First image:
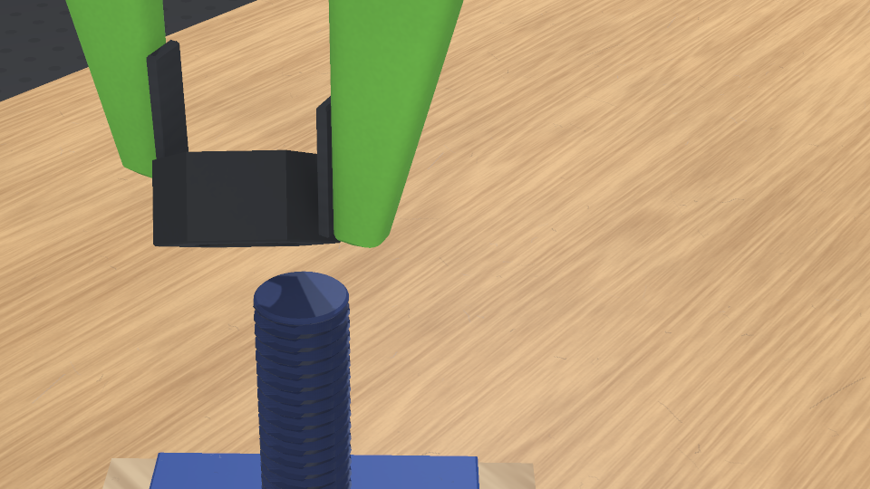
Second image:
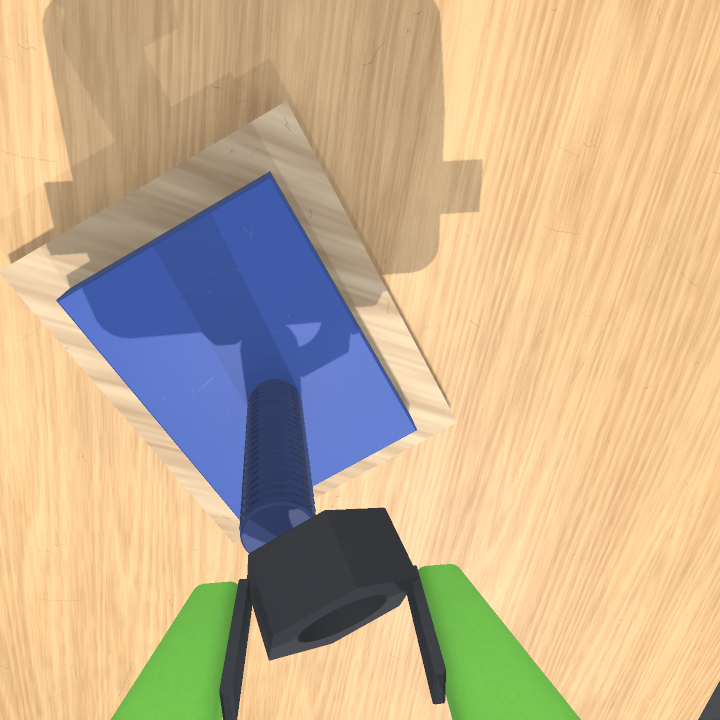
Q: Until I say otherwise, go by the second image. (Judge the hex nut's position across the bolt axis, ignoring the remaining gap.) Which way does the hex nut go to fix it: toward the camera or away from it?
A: Away from the camera, 4.6 mm.
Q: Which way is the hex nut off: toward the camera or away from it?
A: Toward the camera, 4.6 mm.
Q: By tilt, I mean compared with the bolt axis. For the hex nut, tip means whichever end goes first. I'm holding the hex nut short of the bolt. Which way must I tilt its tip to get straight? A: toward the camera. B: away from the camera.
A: B
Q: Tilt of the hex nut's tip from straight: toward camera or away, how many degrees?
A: Toward, 28°
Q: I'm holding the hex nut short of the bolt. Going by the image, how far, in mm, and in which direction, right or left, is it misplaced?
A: 6.7 mm, right
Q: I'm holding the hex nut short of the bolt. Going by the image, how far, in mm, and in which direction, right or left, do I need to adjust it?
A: 6.7 mm, left
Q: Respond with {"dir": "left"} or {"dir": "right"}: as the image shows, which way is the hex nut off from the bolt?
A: {"dir": "right"}
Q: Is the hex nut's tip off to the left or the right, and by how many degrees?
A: The left, 16°
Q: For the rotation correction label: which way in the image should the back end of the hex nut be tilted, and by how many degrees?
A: Left, 16°
